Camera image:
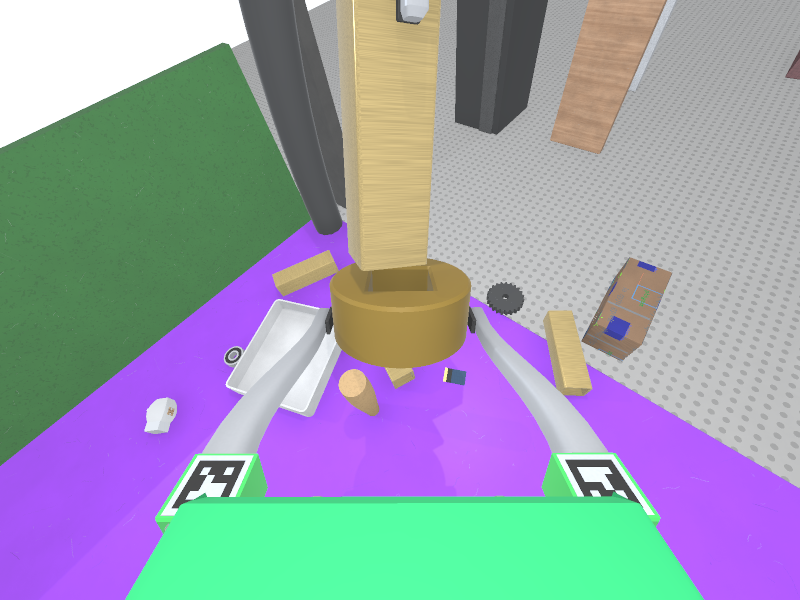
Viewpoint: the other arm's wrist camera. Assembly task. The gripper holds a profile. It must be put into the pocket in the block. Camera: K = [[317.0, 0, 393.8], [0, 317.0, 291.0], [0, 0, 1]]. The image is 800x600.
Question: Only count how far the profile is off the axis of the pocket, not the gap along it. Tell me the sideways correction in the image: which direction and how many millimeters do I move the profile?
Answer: Right, 7 mm
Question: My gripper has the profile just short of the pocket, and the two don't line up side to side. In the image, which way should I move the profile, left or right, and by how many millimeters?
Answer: Right, 7 mm
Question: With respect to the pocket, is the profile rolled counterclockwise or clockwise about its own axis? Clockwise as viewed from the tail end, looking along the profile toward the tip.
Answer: Counterclockwise
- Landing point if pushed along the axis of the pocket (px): [386, 281]
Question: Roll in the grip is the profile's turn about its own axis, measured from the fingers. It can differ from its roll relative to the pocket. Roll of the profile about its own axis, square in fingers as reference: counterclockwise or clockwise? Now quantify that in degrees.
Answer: 6 degrees clockwise
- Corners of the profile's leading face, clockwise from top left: [347, 251], [404, 246], [428, 264], [362, 271]
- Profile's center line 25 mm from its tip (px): [385, 202]
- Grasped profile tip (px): [385, 257]
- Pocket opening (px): [400, 277]
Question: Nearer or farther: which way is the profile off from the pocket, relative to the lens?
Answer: Nearer
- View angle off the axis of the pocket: 68 degrees
